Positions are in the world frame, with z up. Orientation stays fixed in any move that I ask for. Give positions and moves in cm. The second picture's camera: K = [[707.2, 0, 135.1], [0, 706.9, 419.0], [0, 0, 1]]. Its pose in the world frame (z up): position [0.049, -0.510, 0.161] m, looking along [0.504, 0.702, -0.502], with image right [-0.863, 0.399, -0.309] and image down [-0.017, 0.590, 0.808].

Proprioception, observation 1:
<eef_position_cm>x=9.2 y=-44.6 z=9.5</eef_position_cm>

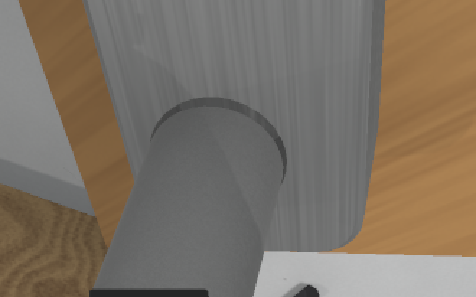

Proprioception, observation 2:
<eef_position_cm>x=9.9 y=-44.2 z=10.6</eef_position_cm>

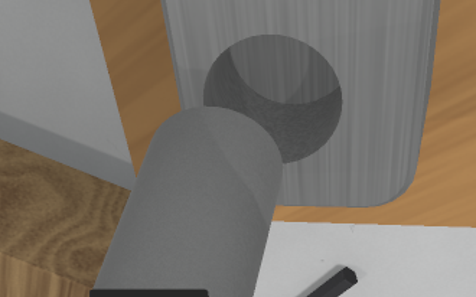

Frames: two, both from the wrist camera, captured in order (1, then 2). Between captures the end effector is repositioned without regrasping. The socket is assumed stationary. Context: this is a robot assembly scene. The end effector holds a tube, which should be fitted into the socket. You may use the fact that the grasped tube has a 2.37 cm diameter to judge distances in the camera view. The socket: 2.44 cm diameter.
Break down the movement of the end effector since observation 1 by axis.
x=0.7 y=0.4 z=1.1
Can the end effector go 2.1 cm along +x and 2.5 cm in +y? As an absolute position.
x=12.0 y=-41.7 z=10.6
